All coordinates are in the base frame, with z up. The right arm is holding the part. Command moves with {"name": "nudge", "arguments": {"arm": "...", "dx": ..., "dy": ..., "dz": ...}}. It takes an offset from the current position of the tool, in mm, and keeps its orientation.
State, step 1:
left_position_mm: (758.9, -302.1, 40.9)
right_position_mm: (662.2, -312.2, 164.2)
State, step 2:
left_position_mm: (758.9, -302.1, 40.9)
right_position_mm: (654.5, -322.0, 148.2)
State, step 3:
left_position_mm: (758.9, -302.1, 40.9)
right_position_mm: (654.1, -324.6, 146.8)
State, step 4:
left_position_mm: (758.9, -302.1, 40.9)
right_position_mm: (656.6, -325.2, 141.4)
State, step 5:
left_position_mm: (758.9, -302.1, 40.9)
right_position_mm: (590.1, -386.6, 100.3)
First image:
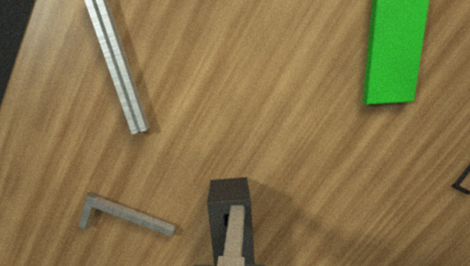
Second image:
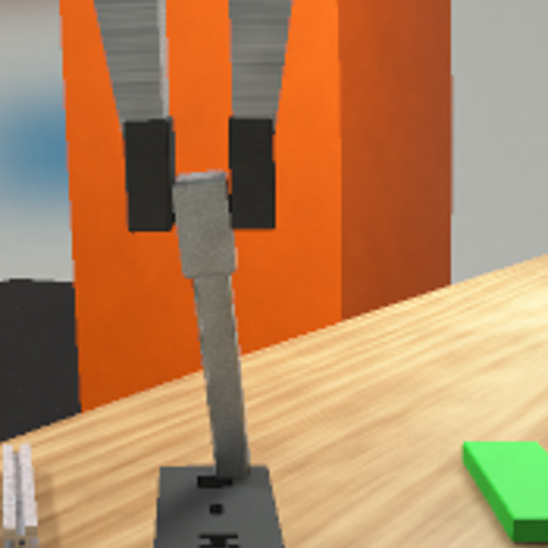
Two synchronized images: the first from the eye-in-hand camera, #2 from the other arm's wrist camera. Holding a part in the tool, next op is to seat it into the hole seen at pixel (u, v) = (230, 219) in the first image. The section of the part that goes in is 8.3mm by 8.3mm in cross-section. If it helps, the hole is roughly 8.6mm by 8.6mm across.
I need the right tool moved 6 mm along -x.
{"name": "nudge", "arguments": {"arm": "right", "dx": -6.0, "dy": 0.0, "dz": 0.0}}
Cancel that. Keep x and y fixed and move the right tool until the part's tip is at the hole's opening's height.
{"name": "nudge", "arguments": {"arm": "right", "dx": 0.0, "dy": 0.0, "dz": -0.9}}
